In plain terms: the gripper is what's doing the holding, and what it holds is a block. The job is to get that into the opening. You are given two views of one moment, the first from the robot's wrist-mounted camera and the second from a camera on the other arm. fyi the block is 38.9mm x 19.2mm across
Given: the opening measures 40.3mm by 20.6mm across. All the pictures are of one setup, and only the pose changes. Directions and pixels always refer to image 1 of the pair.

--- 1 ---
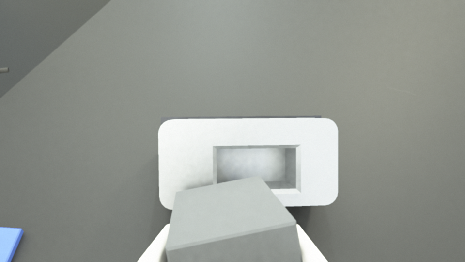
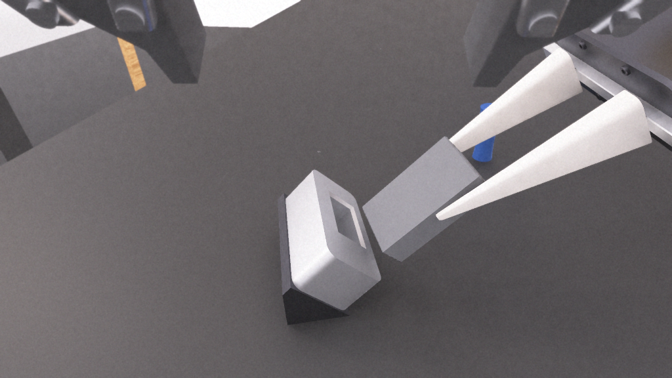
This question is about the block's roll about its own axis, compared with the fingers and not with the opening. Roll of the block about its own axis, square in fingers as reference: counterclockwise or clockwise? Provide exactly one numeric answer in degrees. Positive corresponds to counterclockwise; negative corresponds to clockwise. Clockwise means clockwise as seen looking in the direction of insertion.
10

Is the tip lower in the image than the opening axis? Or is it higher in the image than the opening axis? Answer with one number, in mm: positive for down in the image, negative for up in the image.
13.7

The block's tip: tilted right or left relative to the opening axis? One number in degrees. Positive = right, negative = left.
0

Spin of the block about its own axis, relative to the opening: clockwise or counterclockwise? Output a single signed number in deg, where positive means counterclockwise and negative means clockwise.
10

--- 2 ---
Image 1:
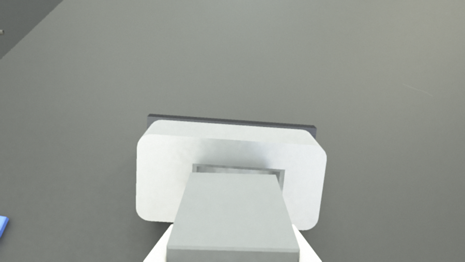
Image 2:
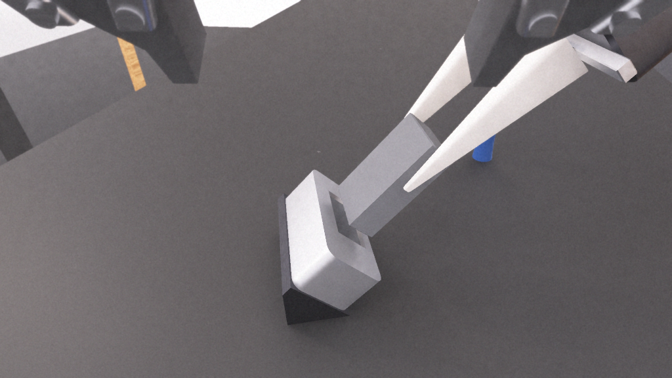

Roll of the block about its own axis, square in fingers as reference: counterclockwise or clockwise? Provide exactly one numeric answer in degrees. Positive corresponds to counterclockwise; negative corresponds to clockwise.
-2

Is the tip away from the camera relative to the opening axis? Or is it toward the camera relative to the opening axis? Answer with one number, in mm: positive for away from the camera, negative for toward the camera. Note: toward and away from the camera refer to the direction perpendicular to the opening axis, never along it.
-2.4

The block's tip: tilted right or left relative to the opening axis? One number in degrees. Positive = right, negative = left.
1

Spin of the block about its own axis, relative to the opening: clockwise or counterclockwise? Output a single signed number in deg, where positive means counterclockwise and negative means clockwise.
3
